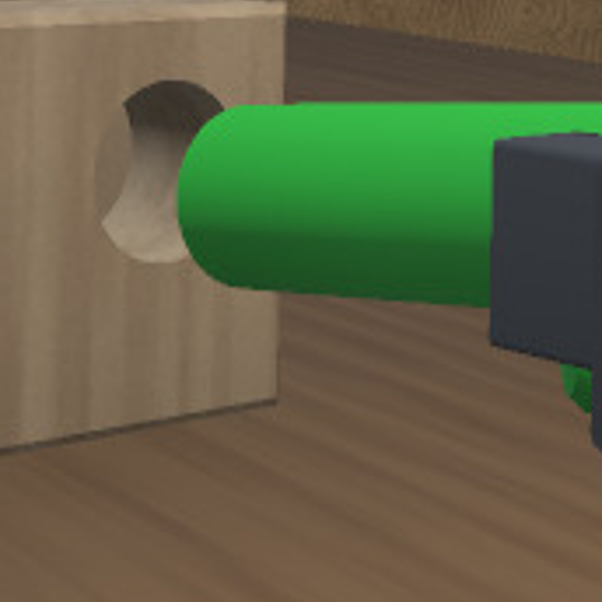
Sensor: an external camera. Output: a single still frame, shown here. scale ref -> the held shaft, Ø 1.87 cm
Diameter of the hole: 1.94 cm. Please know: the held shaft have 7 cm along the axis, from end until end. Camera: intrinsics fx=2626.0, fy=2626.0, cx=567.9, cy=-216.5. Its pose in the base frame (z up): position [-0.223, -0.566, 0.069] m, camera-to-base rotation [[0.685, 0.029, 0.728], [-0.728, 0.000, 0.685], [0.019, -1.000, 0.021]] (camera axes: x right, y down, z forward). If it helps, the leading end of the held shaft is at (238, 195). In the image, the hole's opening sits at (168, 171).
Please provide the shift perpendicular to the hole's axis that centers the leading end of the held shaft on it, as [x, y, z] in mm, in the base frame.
[0.6, 0.0, 1.2]
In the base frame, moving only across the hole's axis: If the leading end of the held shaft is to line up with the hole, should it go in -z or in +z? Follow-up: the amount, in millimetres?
+z, 1.2 mm
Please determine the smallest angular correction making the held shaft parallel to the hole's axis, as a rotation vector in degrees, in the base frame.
[5, 0, 2]
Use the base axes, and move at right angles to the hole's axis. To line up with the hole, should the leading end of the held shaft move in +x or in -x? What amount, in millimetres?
+x, 0.6 mm
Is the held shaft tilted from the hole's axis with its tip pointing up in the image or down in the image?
down
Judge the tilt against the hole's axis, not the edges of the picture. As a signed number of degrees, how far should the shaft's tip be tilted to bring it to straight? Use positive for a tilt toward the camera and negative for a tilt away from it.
+2.9°
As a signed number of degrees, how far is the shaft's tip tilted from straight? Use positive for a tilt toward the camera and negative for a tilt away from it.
-2.9°
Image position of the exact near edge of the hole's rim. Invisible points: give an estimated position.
(95, 159)
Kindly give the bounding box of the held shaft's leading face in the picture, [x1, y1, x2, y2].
[180, 124, 294, 268]
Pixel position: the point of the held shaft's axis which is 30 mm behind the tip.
(433, 203)
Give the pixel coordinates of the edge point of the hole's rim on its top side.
(185, 80)
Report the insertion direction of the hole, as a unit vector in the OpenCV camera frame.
[-0.73, 0.00, 0.69]
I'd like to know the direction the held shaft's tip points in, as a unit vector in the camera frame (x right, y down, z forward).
[-0.70, 0.09, 0.71]
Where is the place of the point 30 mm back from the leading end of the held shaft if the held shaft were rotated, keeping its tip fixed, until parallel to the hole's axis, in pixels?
(441, 229)
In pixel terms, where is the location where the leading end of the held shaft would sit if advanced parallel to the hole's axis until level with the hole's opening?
(163, 183)
